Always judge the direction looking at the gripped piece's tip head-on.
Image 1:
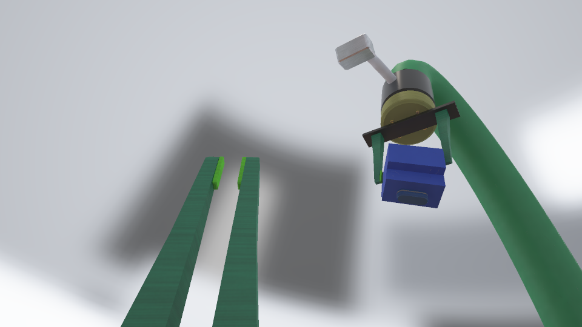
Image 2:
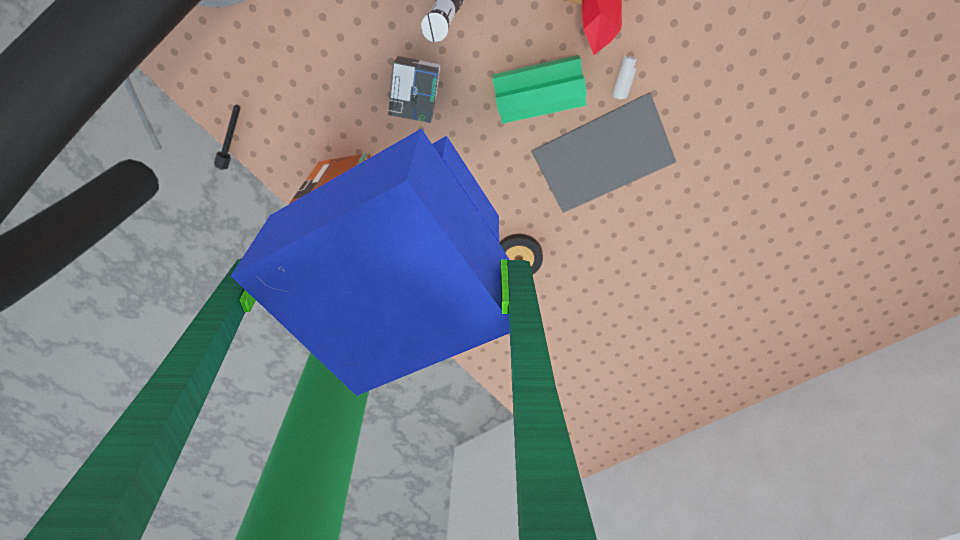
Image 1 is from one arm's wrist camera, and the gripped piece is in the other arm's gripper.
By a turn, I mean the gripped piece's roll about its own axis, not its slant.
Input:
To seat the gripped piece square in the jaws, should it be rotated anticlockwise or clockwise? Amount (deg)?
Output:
anticlockwise, 31 deg
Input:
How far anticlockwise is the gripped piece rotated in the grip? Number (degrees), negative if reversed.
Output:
-31
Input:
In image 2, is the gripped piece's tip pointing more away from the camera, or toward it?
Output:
away
